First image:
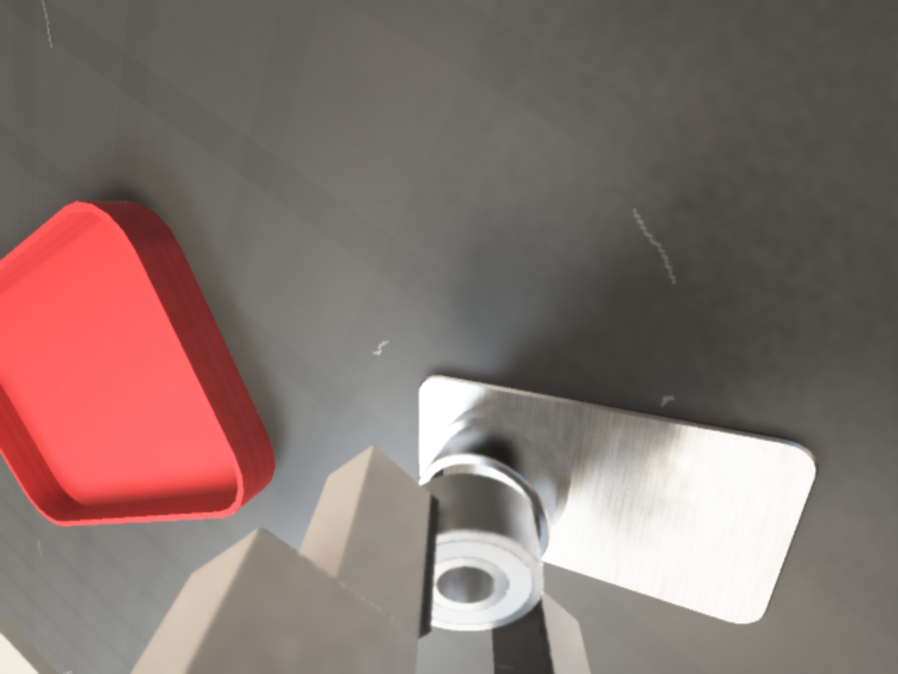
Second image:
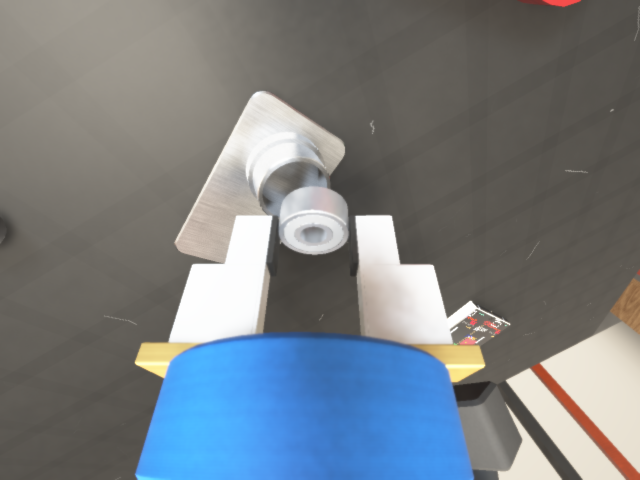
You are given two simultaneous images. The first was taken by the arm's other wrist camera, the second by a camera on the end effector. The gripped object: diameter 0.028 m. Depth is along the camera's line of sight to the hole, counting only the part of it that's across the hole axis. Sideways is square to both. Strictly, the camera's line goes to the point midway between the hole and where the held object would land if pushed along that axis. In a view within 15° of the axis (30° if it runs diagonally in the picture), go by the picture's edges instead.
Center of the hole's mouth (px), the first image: [478, 516]
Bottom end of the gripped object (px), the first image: [465, 524]
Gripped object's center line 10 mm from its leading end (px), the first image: [465, 571]
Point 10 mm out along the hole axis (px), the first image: [463, 549]
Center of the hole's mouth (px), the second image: [295, 192]
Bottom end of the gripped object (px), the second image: [314, 211]
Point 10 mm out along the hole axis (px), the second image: [301, 205]
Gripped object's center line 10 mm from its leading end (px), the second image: [313, 229]
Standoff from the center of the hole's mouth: 10.0 mm
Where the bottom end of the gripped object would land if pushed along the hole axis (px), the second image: [307, 198]
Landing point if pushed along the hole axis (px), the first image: [480, 493]

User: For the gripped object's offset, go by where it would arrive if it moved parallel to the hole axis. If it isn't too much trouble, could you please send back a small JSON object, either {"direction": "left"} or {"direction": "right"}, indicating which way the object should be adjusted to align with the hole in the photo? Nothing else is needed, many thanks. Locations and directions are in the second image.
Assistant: {"direction": "left"}

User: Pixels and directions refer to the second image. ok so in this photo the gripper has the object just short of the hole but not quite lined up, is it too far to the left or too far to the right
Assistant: too far to the right

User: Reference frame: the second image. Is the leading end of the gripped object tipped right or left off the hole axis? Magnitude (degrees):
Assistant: Right, 21°

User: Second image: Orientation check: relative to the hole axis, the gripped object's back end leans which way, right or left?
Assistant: Left

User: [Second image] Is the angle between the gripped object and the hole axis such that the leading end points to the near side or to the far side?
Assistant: Near side

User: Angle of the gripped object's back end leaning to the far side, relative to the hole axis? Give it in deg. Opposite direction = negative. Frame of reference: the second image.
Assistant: +5

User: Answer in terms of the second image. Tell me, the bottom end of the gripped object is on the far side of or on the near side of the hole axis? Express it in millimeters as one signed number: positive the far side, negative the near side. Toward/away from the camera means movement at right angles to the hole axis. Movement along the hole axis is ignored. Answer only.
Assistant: +5.7

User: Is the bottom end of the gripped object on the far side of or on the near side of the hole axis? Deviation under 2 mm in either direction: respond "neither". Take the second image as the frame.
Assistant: Far side

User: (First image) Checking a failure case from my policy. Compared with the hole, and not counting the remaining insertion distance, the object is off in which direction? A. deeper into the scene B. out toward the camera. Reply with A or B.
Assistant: B

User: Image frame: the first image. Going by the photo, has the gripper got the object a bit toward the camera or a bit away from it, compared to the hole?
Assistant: A bit toward the camera, 6.4 mm.
